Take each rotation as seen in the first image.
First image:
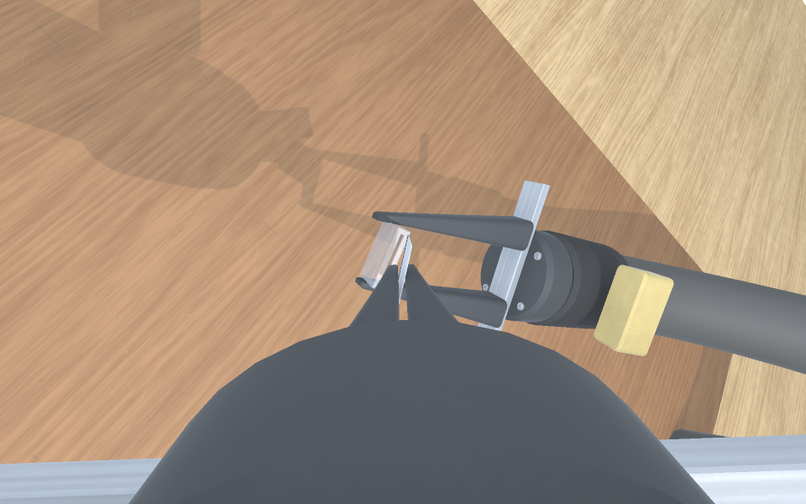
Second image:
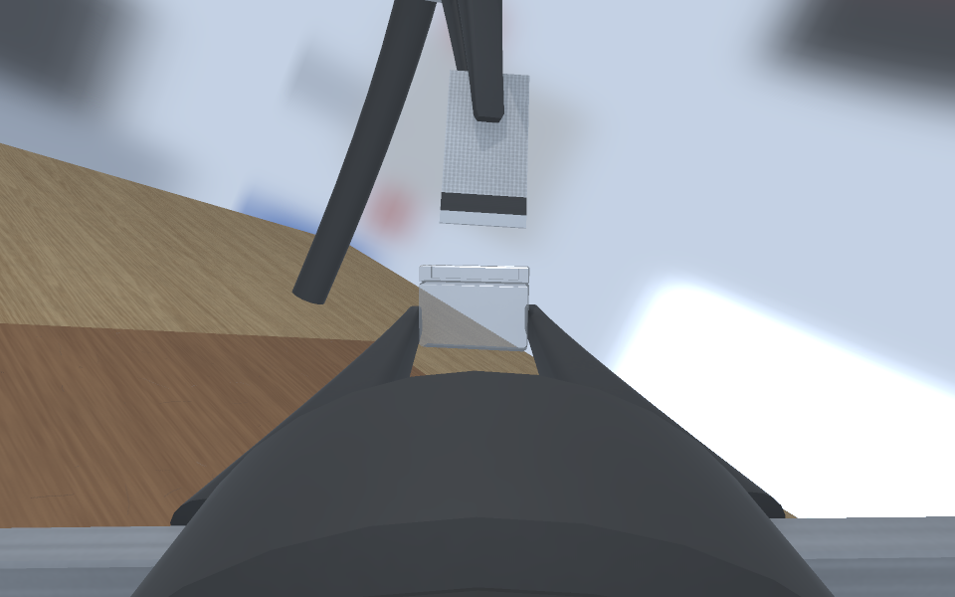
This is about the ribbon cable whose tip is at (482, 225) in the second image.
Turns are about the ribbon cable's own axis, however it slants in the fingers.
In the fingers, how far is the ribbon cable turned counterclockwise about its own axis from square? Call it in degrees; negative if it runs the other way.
-14.8
